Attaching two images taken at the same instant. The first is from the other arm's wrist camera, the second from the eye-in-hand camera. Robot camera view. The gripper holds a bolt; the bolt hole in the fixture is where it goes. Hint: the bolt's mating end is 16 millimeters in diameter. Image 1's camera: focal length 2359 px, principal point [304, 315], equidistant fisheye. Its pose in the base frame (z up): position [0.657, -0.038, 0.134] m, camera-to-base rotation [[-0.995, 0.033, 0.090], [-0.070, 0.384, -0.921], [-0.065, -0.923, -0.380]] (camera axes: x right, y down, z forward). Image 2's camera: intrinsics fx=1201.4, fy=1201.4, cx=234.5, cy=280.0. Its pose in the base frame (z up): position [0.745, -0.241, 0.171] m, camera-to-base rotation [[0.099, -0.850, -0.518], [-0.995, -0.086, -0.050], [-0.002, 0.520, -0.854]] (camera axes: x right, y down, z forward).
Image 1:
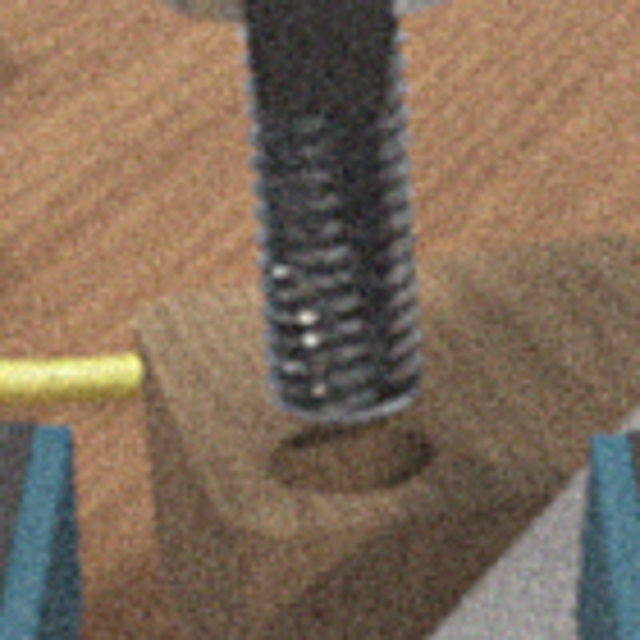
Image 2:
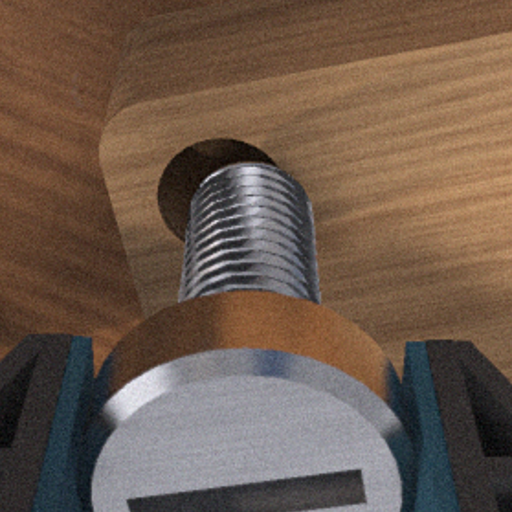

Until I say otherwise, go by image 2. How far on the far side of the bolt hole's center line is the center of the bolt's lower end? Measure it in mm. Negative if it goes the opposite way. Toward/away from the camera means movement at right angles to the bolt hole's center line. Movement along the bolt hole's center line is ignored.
-0.2

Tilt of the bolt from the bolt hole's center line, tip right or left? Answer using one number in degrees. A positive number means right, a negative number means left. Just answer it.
+0.9

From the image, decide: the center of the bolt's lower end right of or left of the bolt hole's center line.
right

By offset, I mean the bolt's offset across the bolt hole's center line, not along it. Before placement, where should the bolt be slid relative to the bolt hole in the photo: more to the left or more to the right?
It should be slid more to the left.
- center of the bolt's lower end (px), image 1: [345, 393]
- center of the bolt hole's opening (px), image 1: [351, 456]
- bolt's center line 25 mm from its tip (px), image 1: [330, 156]
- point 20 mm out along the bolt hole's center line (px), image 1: [339, 267]
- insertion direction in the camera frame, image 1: [0.06, 0.92, 0.38]
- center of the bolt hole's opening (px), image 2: [222, 197]
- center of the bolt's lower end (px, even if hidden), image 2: [250, 215]
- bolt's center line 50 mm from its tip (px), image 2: [246, 478]
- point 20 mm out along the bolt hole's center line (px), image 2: [220, 277]
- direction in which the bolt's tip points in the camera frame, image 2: [0.02, -0.52, 0.85]
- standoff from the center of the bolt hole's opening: 5.2 mm
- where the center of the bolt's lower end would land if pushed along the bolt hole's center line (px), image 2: [250, 196]
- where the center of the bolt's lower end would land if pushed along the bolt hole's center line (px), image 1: [348, 440]

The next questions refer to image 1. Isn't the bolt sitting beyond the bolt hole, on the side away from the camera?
Yes

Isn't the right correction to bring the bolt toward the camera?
Yes
